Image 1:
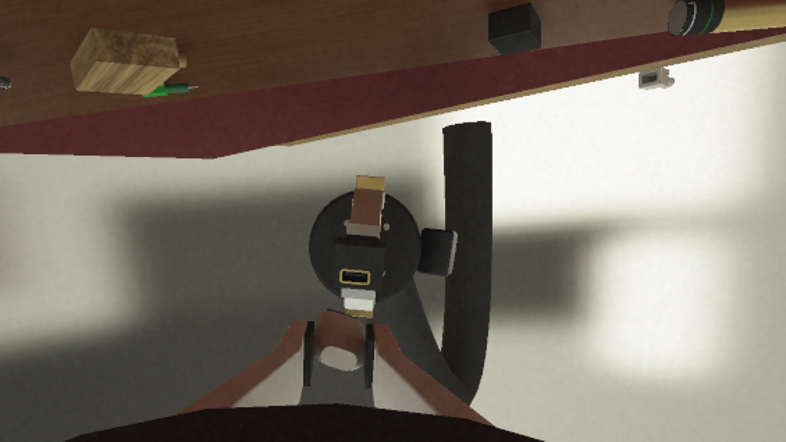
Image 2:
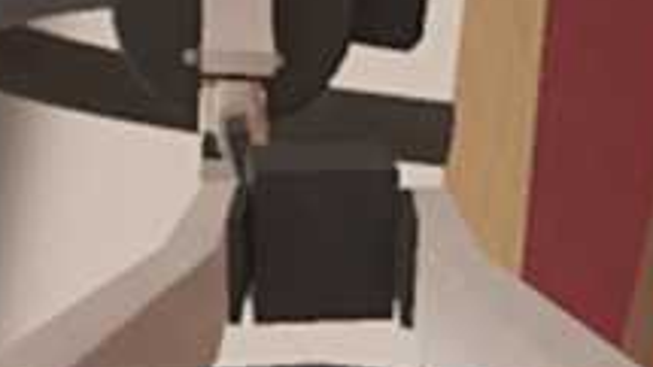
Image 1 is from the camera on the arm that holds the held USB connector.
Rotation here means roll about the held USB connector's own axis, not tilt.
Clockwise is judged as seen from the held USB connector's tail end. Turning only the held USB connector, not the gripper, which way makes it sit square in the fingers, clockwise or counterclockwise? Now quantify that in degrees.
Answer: Counterclockwise, 16°

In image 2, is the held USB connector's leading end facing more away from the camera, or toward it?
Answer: Toward
